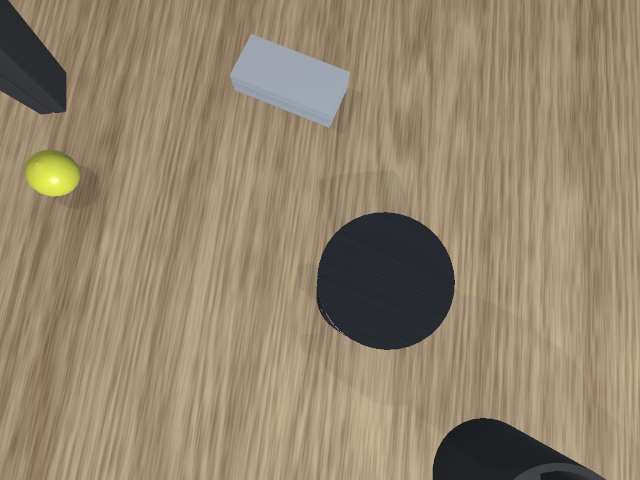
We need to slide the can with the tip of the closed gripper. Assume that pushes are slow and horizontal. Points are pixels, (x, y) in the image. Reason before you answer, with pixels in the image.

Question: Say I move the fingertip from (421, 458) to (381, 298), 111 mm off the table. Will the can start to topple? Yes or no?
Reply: Center of mass: (365, 290)
The push is 111 mm up, and the edge of the base is 26 mm past the center of mass.
Tipping takes table friction over about 0.2, and most tables have more.
Answer: Yes
